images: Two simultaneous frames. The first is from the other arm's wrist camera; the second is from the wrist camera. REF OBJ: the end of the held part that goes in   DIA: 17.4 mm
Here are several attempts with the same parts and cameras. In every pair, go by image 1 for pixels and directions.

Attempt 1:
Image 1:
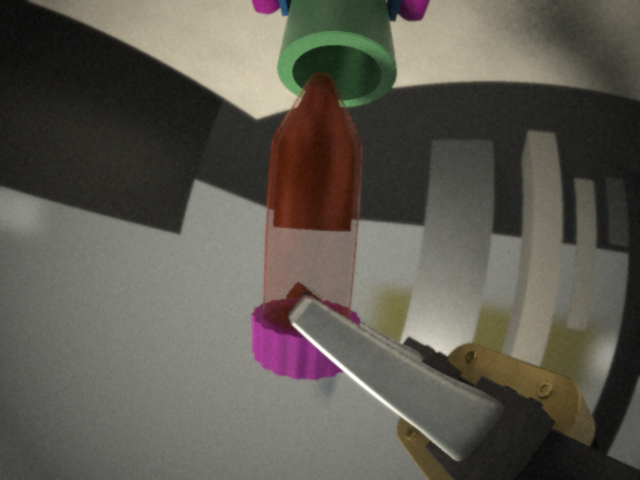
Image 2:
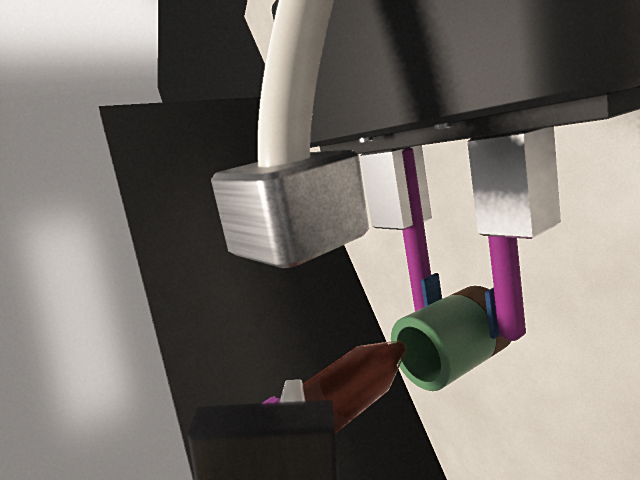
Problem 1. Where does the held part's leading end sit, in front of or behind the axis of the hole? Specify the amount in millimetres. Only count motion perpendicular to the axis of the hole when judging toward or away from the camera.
3.7 mm in front
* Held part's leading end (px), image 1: (321, 77)

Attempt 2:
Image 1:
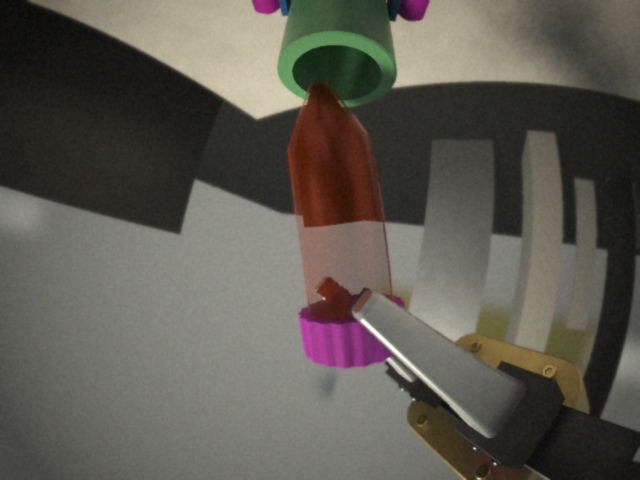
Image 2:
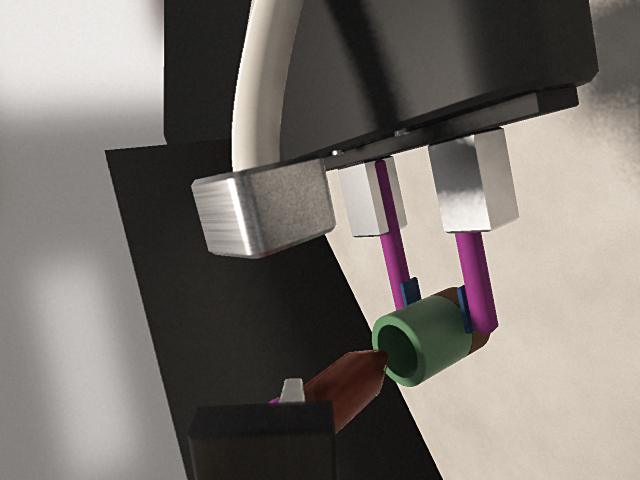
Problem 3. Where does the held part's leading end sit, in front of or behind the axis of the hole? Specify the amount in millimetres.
1.3 mm behind
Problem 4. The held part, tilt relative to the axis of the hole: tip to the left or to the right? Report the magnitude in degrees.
12 degrees left
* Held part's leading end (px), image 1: (318, 85)

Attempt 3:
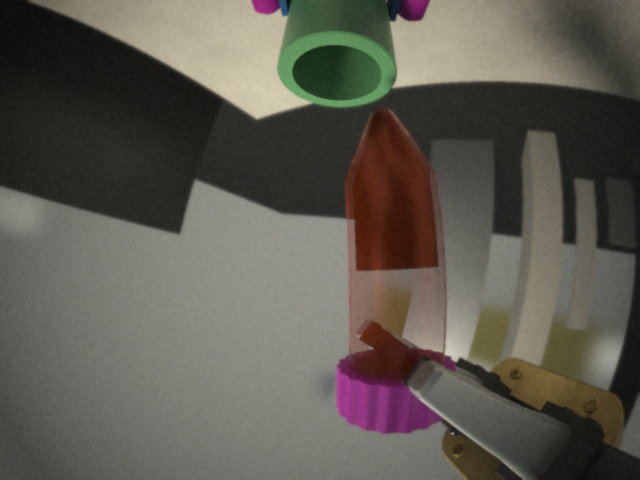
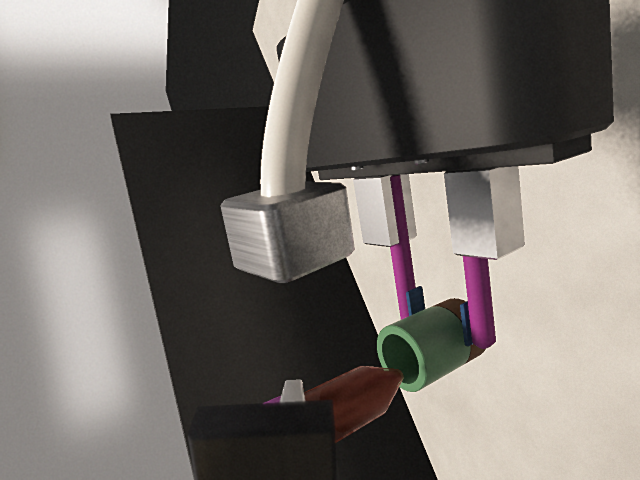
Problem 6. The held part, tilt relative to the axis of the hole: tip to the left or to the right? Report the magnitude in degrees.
6 degrees left
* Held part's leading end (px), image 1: (381, 113)

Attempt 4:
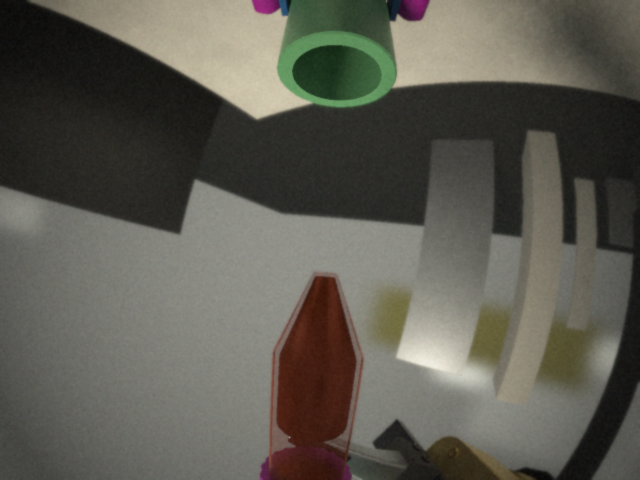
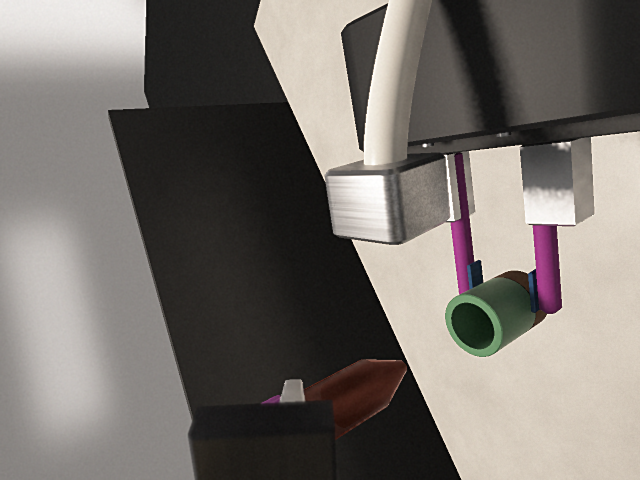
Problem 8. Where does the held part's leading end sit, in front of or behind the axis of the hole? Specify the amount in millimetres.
0.0 mm
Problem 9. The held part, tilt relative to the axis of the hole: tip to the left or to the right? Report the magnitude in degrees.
0 degrees
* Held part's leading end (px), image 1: (325, 272)

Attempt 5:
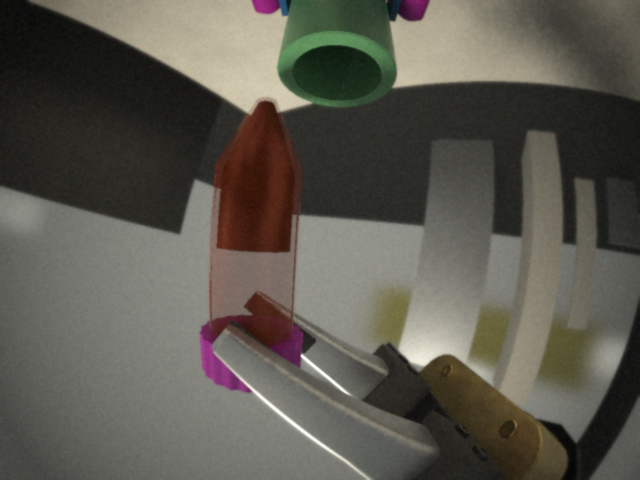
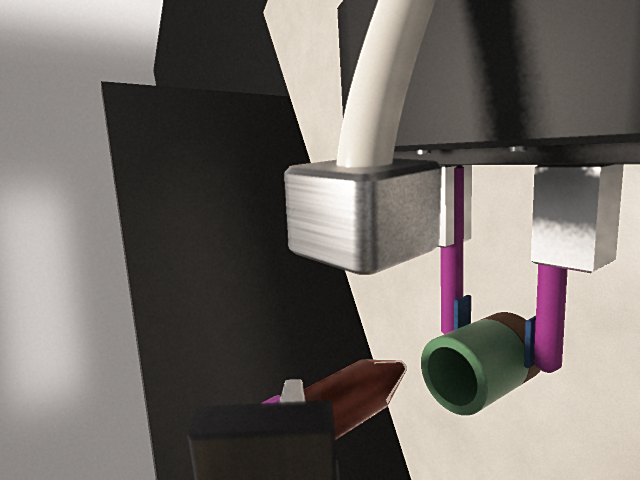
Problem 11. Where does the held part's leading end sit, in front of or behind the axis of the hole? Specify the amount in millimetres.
1.6 mm behind
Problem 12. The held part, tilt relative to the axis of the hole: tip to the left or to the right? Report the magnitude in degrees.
1 degree left
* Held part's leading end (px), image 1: (266, 101)
